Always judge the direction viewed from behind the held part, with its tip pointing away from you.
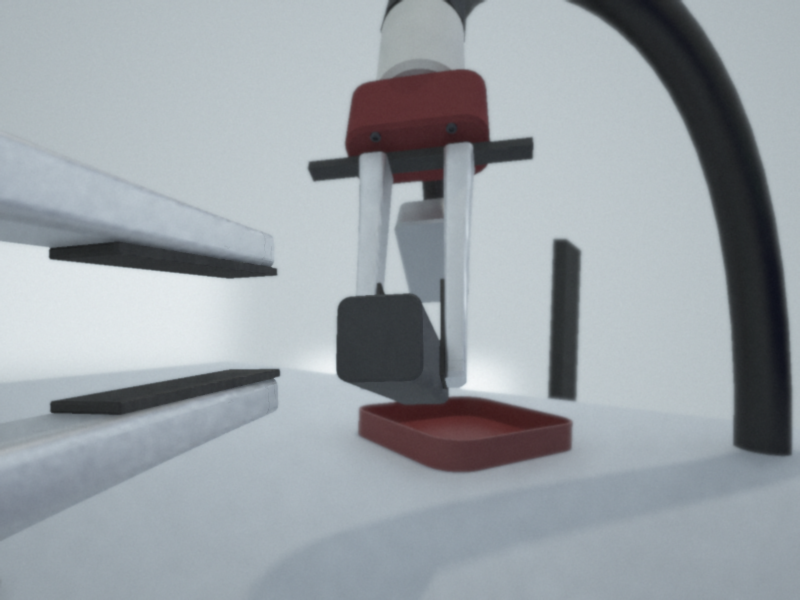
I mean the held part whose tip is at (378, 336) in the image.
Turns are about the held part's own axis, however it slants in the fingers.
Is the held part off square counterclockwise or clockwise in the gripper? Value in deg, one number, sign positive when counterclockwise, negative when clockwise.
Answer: 0
